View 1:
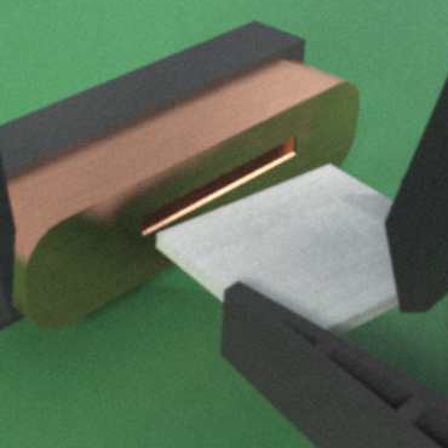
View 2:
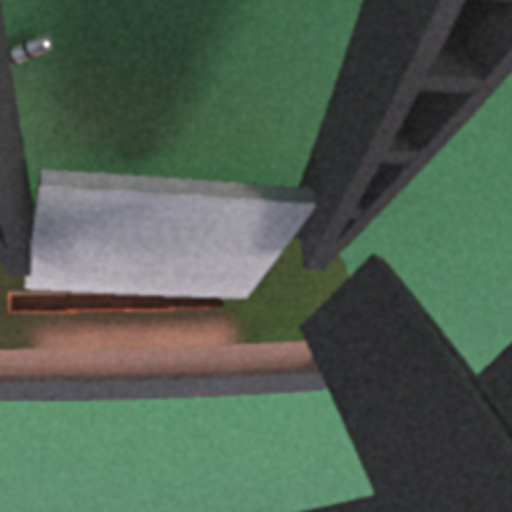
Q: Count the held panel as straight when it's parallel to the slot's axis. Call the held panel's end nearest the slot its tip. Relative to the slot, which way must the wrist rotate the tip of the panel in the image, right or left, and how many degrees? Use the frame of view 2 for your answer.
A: Right, 7.2 degrees
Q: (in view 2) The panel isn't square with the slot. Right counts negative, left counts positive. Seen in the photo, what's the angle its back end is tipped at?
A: -7.2°
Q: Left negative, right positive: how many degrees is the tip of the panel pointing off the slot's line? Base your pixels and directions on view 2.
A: -7.2°
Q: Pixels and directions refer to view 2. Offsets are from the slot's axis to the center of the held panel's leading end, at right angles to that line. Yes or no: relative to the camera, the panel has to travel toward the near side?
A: No
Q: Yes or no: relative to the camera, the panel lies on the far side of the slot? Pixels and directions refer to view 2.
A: No
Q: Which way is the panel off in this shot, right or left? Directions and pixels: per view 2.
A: It's off to the right.
